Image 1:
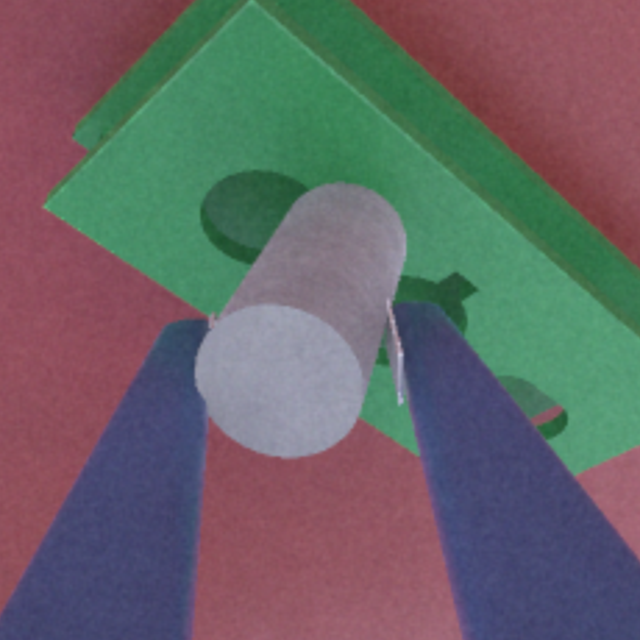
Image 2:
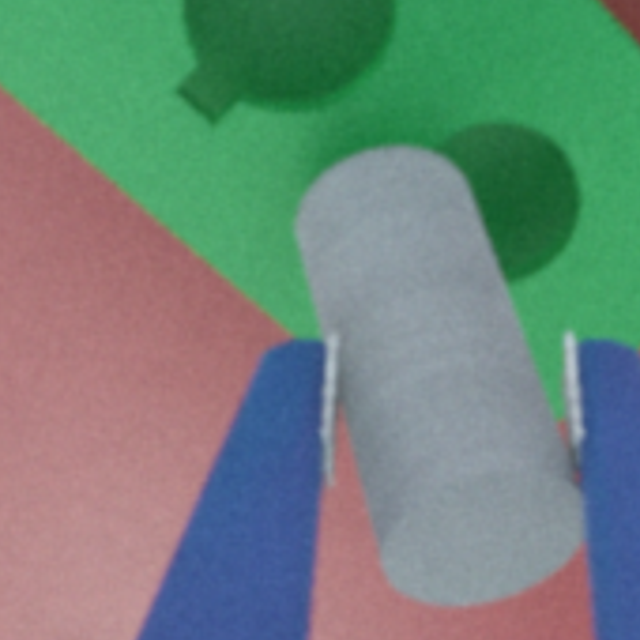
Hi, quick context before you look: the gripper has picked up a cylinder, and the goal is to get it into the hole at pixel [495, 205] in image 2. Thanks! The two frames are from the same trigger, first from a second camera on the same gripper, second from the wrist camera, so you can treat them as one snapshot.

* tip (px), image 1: (343, 243)
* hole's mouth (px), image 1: (262, 220)
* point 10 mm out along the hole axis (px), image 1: (256, 262)
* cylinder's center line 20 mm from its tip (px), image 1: (320, 293)
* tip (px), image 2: (384, 217)
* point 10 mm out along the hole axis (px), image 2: (508, 237)
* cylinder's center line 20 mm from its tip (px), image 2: (423, 342)
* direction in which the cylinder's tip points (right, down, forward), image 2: [-0.23, -0.69, 0.69]
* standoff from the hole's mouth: 4.4 mm
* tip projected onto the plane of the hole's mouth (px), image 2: (380, 203)
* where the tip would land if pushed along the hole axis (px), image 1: (344, 225)
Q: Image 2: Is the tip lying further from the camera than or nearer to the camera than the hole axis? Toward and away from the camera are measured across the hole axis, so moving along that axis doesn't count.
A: nearer
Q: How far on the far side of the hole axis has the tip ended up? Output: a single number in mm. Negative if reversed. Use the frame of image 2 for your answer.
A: -4.7
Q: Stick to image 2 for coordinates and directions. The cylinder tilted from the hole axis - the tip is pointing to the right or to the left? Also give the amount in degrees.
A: 1 deg left
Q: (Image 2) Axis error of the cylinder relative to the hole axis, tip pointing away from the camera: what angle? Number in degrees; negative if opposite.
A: -22
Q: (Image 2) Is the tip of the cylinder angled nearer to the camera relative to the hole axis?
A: yes
